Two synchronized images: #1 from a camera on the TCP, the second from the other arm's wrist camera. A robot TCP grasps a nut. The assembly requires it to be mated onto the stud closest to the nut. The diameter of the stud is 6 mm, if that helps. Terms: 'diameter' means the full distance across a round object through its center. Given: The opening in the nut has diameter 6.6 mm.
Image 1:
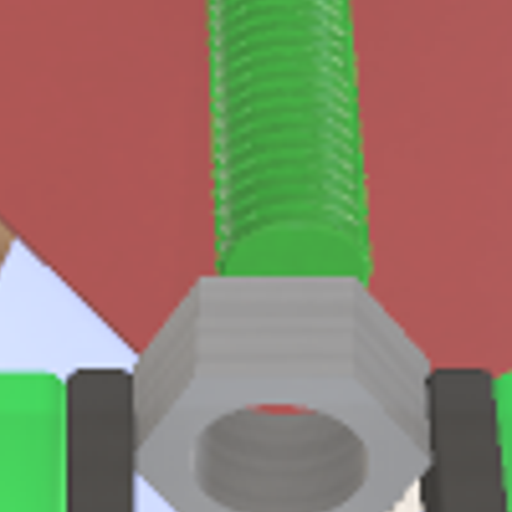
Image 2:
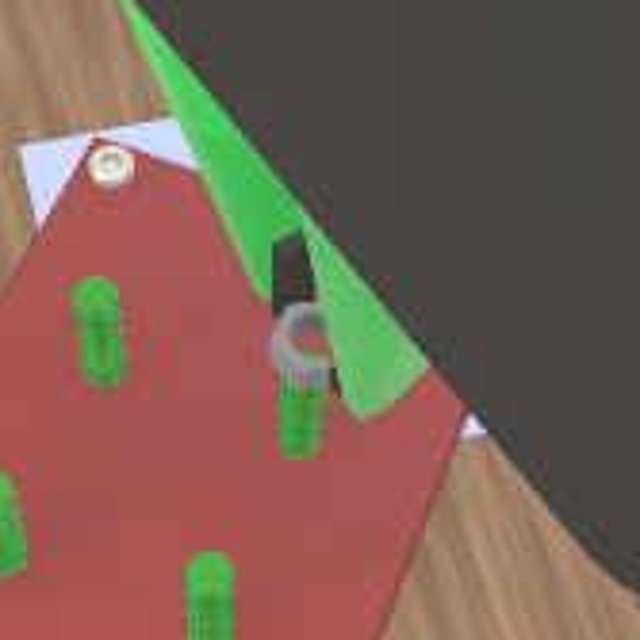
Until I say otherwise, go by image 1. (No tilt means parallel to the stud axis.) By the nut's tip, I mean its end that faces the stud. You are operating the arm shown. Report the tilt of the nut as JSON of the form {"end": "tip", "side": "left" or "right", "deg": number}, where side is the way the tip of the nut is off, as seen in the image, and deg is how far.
{"end": "tip", "side": "right", "deg": 3}
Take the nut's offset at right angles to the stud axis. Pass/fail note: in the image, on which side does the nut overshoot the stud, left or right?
Left
